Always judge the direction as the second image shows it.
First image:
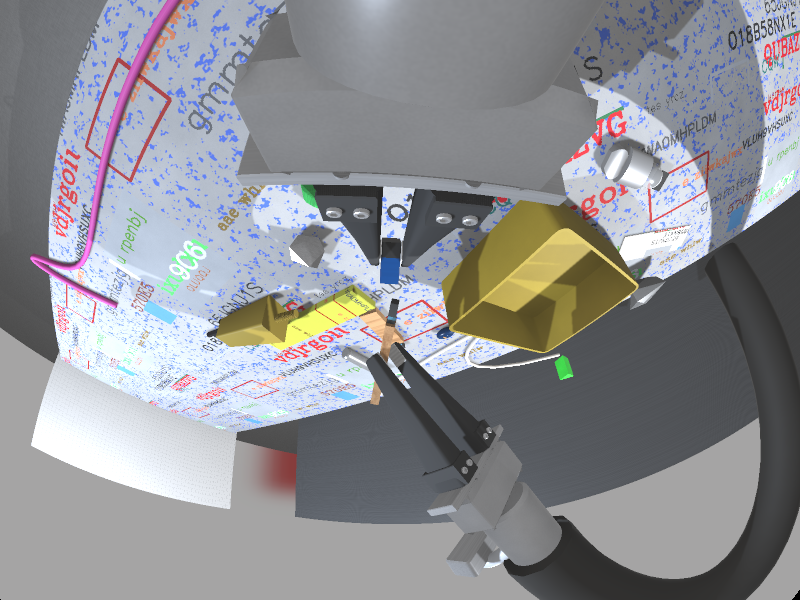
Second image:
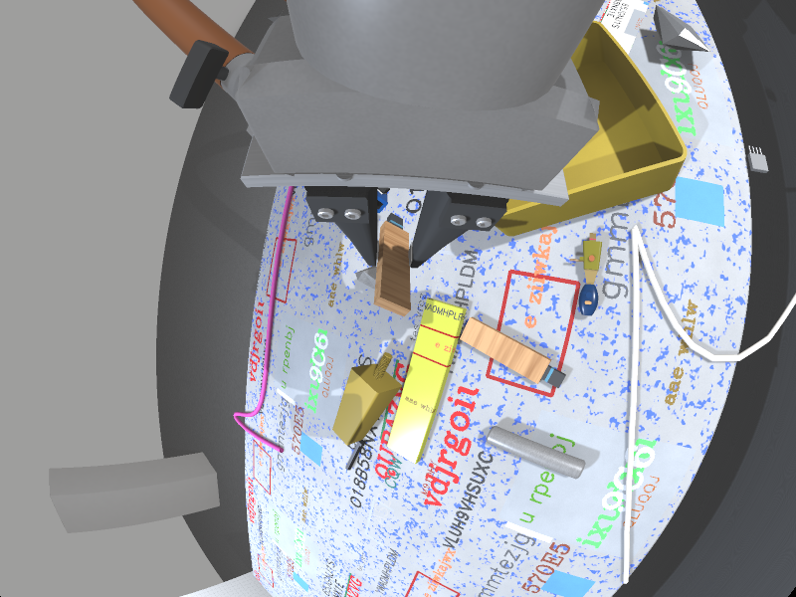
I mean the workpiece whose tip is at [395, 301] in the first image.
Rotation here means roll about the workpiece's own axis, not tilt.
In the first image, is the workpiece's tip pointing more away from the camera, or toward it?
Toward
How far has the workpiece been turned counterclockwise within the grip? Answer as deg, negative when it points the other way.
-29
